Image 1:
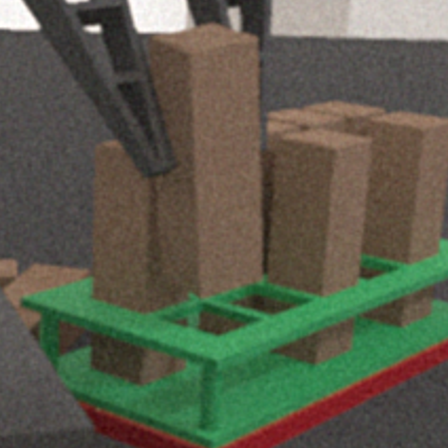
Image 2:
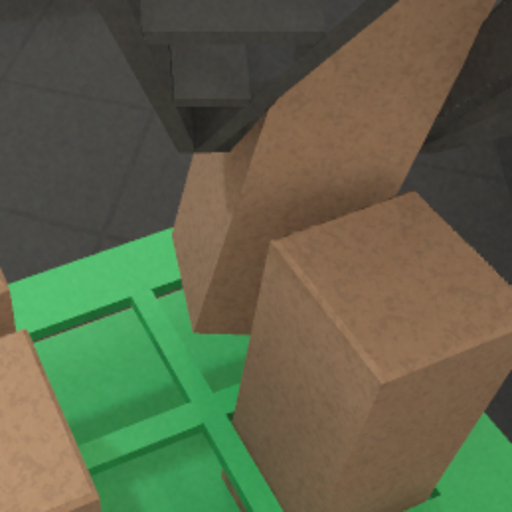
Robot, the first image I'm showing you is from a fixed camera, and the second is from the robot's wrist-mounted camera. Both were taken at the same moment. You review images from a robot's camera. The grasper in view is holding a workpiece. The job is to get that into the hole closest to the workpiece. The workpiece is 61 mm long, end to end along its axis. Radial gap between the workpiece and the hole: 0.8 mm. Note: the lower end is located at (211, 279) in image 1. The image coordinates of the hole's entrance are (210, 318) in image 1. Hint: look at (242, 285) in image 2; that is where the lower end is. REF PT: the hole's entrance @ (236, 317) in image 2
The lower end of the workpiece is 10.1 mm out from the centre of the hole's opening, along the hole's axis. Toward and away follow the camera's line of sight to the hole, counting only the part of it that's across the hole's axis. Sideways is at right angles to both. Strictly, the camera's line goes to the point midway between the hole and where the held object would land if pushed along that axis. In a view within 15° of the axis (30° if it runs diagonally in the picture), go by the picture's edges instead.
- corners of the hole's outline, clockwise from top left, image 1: (155, 318), (203, 301), (265, 319), (217, 337)
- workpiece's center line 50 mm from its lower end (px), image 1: (204, 82)
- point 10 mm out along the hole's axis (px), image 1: (212, 280)
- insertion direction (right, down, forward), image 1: [-0.04, 0.94, 0.35]
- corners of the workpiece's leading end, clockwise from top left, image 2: (174, 239), (283, 243), (317, 336), (195, 332)
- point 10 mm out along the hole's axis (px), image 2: (243, 279)
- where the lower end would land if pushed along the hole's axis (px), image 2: (235, 323)
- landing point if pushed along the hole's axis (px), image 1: (209, 317)

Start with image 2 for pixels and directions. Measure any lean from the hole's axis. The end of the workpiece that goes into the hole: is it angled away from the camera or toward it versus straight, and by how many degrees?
Toward the camera, 6°

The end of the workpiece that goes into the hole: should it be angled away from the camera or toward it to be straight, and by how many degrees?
Away from the camera, 6°

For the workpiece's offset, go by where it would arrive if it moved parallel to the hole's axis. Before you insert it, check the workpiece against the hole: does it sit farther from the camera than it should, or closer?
Closer

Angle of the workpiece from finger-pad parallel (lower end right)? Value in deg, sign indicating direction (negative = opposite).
-3

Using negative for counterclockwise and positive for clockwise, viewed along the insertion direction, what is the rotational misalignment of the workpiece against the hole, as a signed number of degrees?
+19°

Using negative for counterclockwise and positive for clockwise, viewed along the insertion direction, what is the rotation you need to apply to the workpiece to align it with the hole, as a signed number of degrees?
-19°

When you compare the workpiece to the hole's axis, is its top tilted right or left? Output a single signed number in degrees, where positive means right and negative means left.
7

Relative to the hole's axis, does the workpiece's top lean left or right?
right
